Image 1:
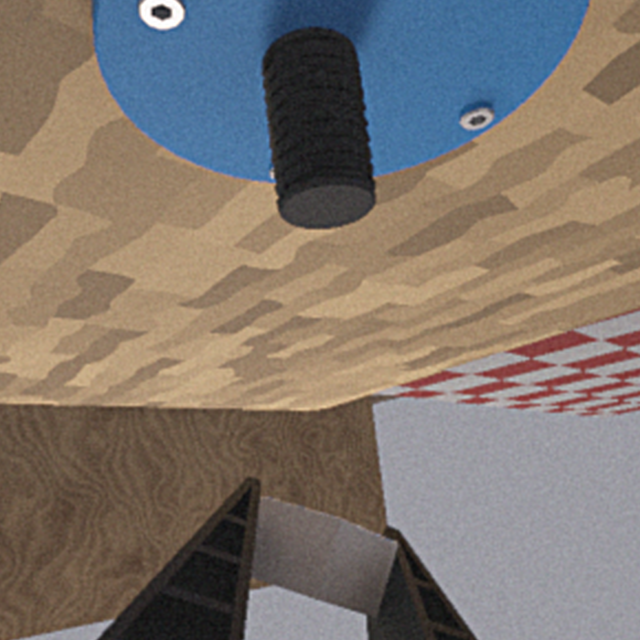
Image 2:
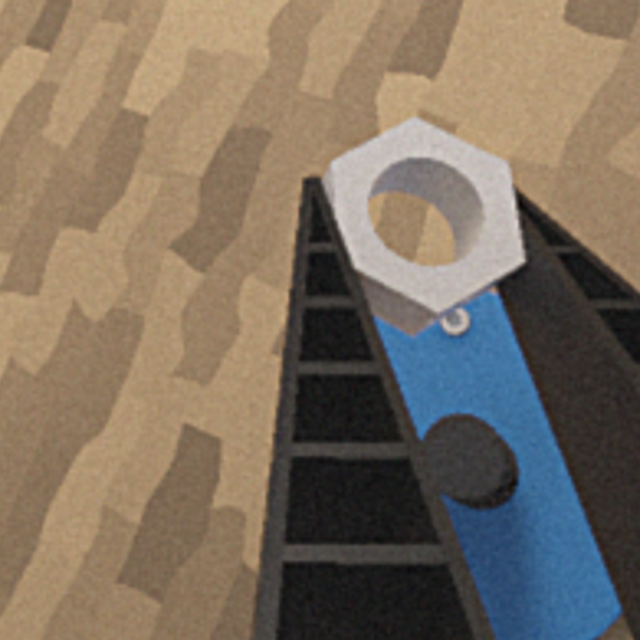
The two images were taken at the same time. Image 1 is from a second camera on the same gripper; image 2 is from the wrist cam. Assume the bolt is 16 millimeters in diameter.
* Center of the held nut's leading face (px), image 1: (322, 520)
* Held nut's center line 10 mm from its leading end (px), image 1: (305, 572)
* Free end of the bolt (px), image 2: (462, 456)
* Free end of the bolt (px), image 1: (328, 209)
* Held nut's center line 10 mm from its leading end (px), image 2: (419, 219)
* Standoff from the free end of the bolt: 47.5 mm
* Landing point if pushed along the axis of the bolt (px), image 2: (448, 314)
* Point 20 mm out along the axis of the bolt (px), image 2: (445, 442)
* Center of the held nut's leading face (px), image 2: (401, 242)
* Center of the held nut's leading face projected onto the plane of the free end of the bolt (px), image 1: (293, 274)
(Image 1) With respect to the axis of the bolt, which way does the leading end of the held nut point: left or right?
Right
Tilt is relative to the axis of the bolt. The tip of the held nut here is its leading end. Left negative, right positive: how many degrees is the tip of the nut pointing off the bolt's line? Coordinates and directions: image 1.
25°
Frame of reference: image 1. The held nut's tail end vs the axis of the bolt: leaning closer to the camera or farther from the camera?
Closer
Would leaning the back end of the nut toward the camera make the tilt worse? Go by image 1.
Yes
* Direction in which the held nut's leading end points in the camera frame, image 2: [-0.02, 0.41, 0.91]
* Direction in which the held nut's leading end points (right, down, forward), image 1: [0.31, -0.93, 0.20]
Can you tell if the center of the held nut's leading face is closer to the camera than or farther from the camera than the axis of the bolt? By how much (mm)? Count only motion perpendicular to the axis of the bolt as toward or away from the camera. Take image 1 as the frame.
Farther, 25.4 mm
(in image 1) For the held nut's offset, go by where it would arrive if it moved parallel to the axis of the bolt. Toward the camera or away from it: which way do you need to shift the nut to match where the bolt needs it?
Toward
